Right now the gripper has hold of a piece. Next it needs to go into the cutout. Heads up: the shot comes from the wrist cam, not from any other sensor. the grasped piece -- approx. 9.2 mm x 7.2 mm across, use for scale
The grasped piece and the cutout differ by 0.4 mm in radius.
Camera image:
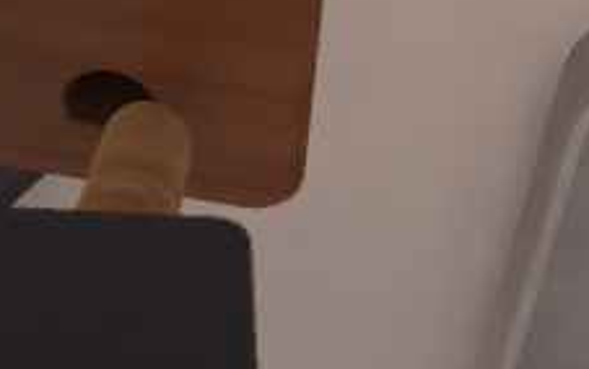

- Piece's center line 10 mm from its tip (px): (137, 180)
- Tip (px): (147, 144)
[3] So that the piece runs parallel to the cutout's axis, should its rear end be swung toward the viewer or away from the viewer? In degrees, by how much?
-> 26 deg away
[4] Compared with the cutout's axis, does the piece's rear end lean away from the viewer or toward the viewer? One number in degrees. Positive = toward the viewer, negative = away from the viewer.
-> 26
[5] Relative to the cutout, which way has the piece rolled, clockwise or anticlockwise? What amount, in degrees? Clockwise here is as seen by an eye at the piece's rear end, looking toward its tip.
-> 1 deg anticlockwise
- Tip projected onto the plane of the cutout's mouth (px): (153, 117)
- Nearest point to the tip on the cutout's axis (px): (103, 135)
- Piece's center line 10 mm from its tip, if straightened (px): (130, 219)
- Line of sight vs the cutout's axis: 45 deg
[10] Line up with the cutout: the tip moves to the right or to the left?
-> Left
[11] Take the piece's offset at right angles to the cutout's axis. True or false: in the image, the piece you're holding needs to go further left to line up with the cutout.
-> True
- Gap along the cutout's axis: 0.0039 m
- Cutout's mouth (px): (110, 109)
